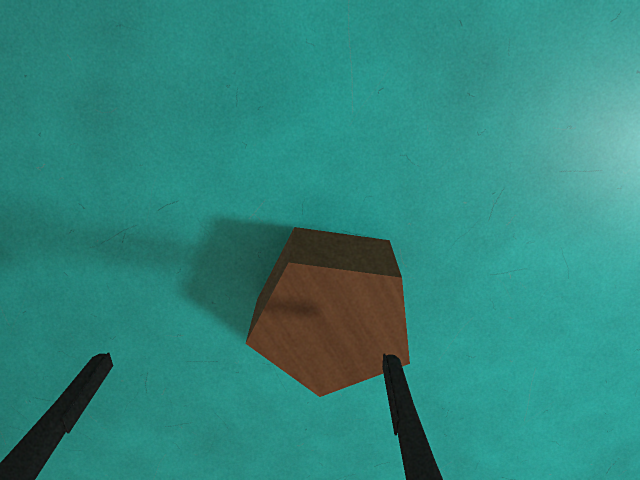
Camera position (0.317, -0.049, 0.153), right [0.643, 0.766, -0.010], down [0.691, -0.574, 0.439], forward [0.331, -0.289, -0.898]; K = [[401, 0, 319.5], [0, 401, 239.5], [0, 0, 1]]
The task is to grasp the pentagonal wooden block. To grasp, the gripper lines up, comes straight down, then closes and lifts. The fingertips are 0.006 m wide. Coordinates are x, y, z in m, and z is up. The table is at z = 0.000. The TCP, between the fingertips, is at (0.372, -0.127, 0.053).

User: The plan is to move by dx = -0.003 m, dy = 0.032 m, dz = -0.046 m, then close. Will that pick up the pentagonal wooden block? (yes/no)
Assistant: no
